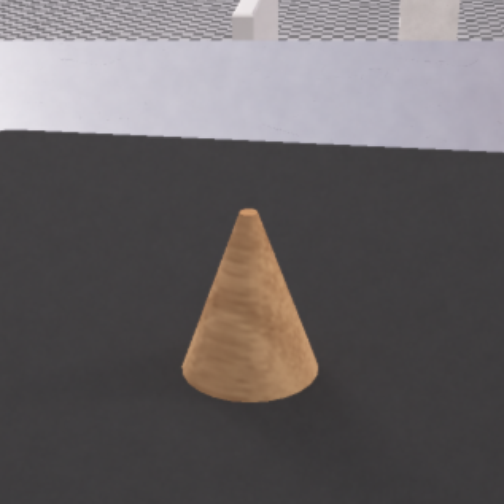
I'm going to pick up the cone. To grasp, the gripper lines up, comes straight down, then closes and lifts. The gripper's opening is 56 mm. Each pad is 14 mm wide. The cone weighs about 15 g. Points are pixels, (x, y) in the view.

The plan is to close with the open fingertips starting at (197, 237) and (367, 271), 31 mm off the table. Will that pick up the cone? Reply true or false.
false
